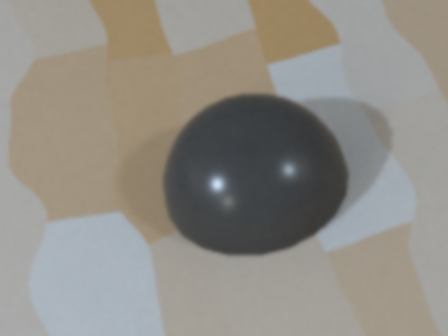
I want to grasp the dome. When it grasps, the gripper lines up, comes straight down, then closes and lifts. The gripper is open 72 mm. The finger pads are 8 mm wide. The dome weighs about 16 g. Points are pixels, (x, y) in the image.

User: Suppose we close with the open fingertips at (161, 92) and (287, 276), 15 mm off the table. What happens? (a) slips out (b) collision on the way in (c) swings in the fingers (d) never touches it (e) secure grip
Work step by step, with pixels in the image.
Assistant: Way in: clear.
The fingers overlap it by 8 mm from their tips.
They meet a corner or a slope.
That's too steep for friction to hold.
Answer: a
